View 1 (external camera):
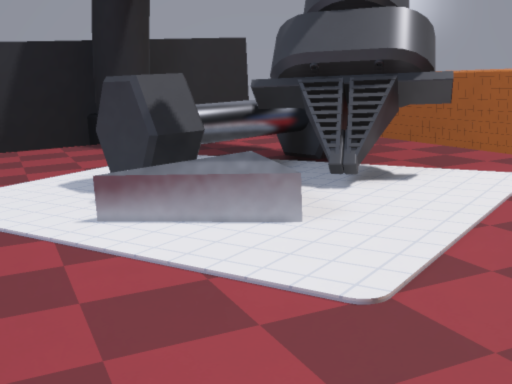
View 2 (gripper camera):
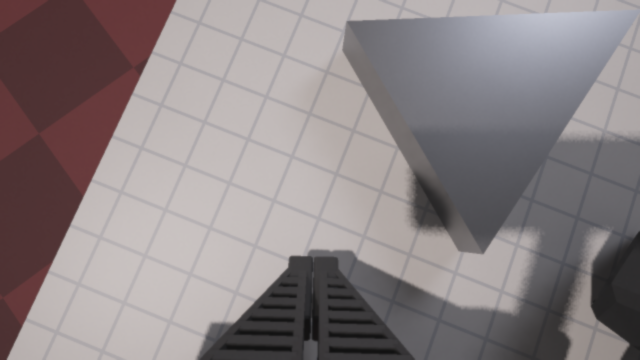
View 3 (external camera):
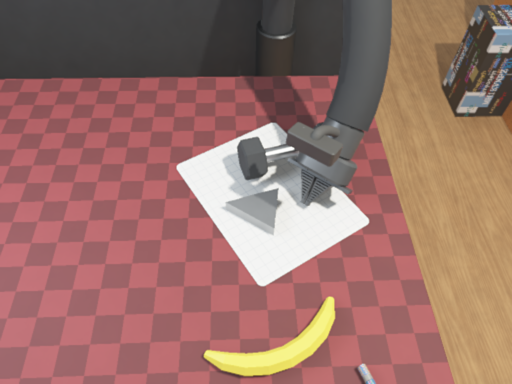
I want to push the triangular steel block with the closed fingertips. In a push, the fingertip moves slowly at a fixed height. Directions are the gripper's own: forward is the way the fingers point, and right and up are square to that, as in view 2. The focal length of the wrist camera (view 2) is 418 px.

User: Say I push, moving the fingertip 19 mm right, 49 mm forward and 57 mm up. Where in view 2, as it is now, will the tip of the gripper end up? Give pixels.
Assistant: (379, 32)

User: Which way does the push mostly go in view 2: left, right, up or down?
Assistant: up

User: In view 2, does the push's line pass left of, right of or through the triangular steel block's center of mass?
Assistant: Left of it

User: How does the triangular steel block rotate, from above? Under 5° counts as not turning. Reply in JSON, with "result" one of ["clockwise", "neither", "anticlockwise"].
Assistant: {"result": "clockwise"}

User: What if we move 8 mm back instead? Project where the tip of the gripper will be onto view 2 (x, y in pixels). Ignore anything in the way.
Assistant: (312, 288)

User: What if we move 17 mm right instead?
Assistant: (369, 269)
